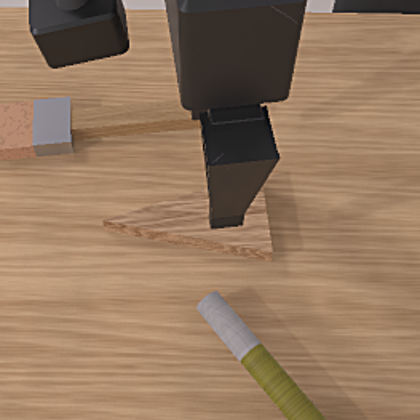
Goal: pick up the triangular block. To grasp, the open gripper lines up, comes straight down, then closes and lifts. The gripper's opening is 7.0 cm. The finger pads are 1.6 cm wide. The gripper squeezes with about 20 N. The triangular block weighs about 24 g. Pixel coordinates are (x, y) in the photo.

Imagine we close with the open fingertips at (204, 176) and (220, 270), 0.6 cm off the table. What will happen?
It's held firmly, and lifts cleanly.
